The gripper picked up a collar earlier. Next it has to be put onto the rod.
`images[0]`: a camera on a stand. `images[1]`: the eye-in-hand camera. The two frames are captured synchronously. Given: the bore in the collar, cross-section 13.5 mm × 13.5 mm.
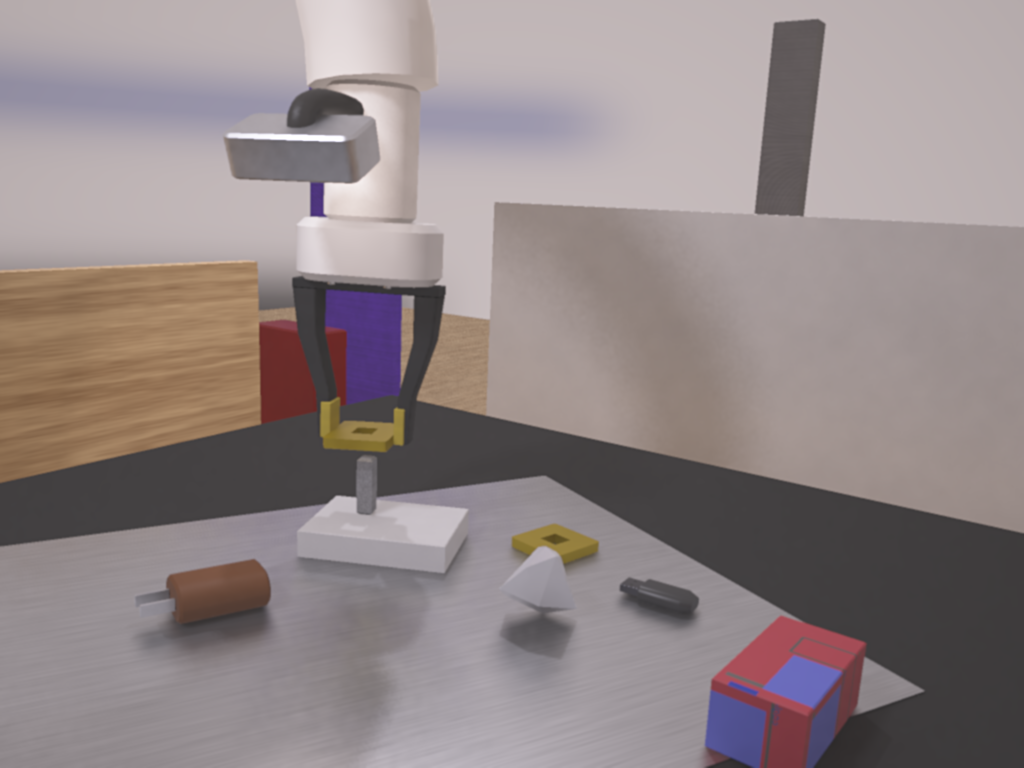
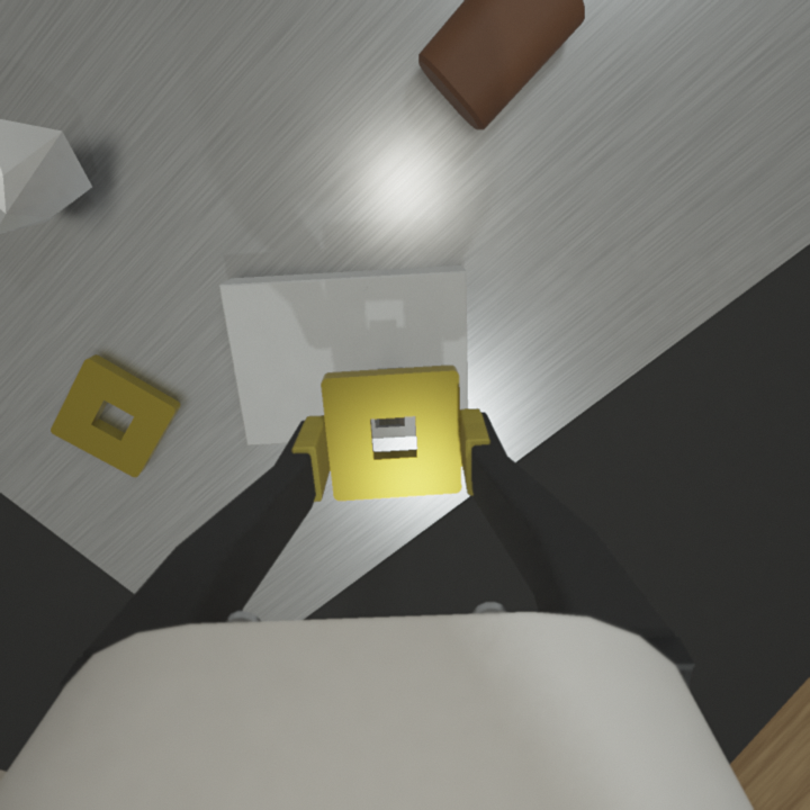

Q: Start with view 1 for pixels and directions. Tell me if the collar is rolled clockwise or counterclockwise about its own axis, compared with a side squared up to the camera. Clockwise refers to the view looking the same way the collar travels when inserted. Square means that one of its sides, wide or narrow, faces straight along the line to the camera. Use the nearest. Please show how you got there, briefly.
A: Across its leading end, its midline runs from (334, 438) to (396, 442)
Square to the camera, that would run from (332, 442) to (397, 439)
So it's rolled about 19° clockwise
=> clockwise
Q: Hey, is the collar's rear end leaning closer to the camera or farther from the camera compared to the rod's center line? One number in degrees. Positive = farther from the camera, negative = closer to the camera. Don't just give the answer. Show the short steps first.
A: If it were straight, the collar would be seen about 74° from end-on
It's seen about 73° from end-on
Its rear end leans 74 - 73 = 1° closer to the camera, so its leading end points farther from the camera
=> -1
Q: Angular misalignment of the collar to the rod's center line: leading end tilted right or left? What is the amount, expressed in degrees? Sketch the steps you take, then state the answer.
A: Leading end at (364, 440)
10 mm back along its center line: (364, 425)
If it were straight, that would be at (365, 425)
The difference has a component of 0.6 px left
At about 1.63 px/mm, that's 0.6 / 1.63 = 0.4 mm
Its rear end leans asin(0.4 / 10) = 2° that way, so its leading end points right
=> 2° right
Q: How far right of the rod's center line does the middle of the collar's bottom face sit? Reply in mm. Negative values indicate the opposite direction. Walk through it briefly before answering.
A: Leading end at (364, 440), rod at (367, 456)
Gap along the axis ≈ 10.1 mm
Pushed straight on, it lands at (364, 456)
Its miss has a component of 2.2 px left
Scale that way ≈ 1.62 px/mm
Offset = 2.2 / 1.62 = 1.4 mm
=> -1.4
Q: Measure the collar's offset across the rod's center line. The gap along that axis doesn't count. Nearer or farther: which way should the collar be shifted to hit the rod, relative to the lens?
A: Nearer
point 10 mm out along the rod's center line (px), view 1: (367, 441)
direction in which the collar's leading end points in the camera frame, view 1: [-0.01, 0.97, 0.24]
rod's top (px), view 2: (388, 415)
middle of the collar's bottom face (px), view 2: (393, 430)
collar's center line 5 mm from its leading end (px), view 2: (394, 436)
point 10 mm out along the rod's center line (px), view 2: (388, 427)
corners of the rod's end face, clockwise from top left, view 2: (377, 406), (398, 405), (399, 424), (379, 425)
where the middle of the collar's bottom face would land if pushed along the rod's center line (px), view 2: (394, 417)
